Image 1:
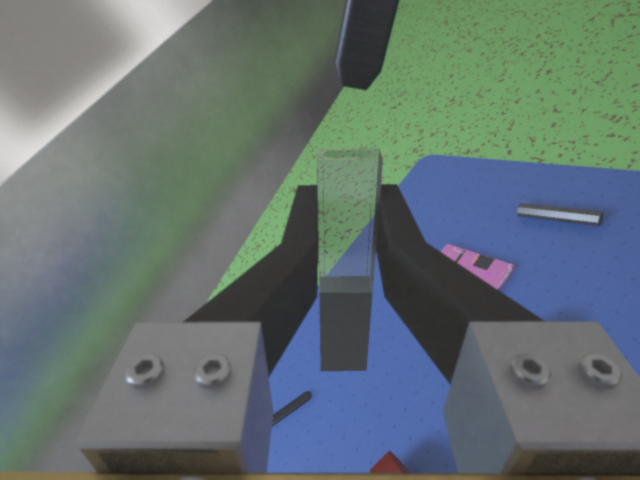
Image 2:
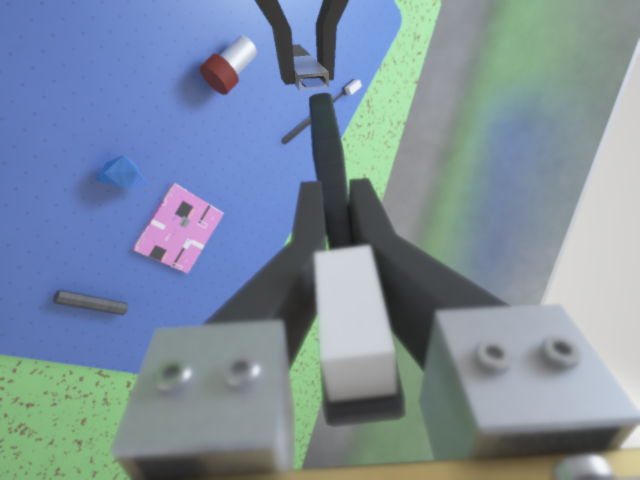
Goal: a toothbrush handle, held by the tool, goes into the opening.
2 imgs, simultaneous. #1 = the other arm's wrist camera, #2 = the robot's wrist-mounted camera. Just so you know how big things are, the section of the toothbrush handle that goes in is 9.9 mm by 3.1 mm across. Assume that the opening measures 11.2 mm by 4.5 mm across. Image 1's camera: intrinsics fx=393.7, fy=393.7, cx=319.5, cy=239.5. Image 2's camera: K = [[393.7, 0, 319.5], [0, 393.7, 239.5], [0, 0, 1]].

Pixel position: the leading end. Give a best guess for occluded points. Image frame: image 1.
(353, 87)
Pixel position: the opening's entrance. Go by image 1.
(349, 153)
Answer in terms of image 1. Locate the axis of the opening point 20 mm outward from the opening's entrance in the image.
(352, 52)
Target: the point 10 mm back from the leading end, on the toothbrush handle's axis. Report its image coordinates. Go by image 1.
(365, 33)
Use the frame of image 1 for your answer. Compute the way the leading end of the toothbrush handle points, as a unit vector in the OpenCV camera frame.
[-0.18, 0.82, 0.54]
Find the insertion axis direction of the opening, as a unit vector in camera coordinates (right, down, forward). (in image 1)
[0.01, 0.84, 0.54]
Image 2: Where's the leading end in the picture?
(319, 95)
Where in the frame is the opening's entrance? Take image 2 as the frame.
(314, 81)
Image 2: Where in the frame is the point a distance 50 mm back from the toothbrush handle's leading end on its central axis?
(326, 141)
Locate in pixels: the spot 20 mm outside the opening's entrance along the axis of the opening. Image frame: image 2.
(325, 94)
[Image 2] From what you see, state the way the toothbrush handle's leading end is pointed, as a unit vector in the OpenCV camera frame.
[-0.04, -0.59, 0.80]
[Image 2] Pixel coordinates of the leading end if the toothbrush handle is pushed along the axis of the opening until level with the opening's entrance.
(313, 86)
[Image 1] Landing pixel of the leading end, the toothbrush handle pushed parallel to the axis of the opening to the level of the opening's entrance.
(351, 150)
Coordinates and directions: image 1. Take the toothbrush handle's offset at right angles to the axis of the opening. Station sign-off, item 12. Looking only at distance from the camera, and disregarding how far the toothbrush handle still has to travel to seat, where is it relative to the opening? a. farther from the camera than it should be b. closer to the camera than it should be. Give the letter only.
a
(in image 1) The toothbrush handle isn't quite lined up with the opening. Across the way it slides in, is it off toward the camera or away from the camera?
away
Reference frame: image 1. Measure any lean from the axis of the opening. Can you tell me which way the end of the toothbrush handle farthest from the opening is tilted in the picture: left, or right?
Right
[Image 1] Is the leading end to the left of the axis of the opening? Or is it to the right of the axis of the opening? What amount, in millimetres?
Right, 0.4 mm
